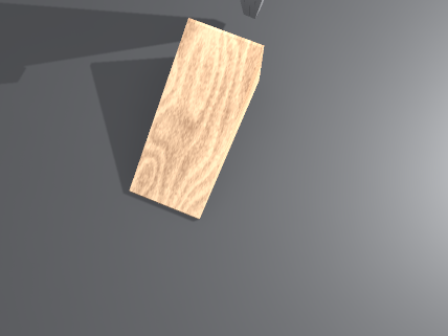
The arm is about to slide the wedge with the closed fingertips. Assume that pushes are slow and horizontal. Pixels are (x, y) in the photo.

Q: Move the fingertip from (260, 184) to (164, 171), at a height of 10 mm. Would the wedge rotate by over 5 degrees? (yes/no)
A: yes
